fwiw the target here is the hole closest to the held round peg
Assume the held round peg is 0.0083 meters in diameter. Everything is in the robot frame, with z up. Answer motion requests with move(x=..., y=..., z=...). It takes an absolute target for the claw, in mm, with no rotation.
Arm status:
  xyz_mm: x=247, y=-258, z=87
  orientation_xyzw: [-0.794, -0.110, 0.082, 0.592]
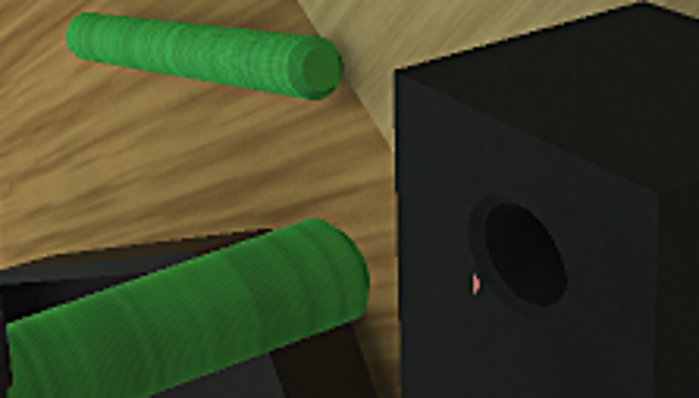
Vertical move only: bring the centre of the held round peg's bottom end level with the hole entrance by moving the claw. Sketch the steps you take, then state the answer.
Now at x=247, y=-258, z=87
Move by x=0, y=0, z=-17
x: 247 + 0 = 247
y: -258 + 0 = -258
z: 87 - 17 = 70
Answer: move(x=247, y=-258, z=70)
